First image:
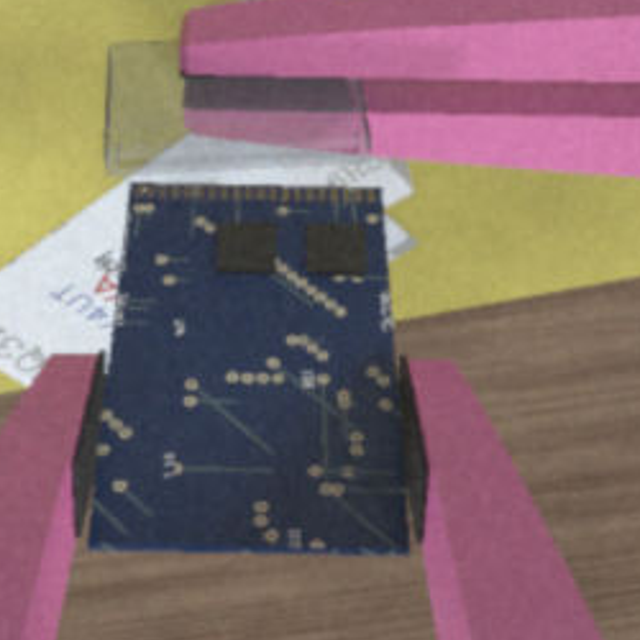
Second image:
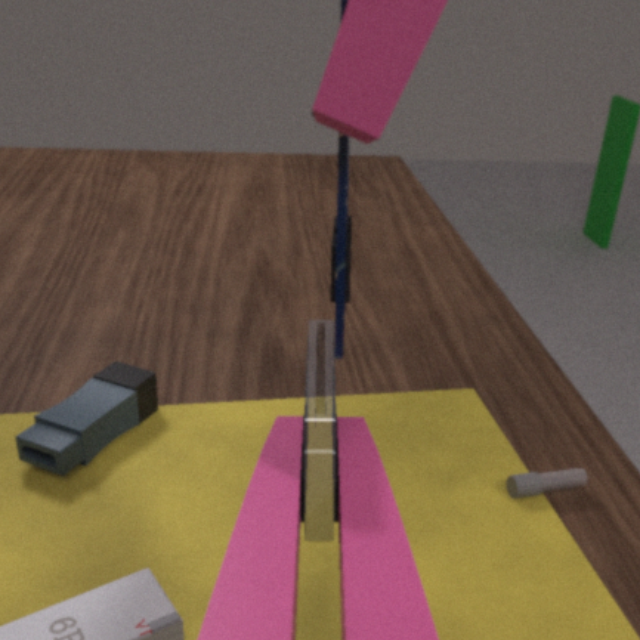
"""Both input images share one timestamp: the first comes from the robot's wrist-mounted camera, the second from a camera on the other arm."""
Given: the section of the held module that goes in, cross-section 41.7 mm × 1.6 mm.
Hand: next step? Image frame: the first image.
Swing the held module's tail end 4° right, pivoting on its tip. Roll it 2° counterclockwise, as seen from its tail end. Shift the held module 2.7 mm left and 4.2 mm away from the camera. Then guide it straight in.
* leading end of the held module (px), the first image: (256,187)
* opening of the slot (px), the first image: (238,158)
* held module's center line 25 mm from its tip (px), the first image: (253,298)
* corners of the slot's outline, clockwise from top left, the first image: (116,160), (358,147), (358,156), (117,168)
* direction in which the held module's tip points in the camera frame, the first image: [0.01, -0.71, 0.70]
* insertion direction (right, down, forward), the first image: [-0.06, -0.71, 0.70]
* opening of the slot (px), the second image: (320,363)
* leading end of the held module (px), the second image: (340,318)
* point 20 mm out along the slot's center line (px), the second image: (321,279)
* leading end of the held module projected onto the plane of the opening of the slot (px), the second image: (339,369)
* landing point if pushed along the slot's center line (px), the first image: (252,139)
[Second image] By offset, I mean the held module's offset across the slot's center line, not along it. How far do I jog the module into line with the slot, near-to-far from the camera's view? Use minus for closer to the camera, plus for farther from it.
+2.6 mm
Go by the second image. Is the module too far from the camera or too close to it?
Too close to the camera, by 2.6 mm.
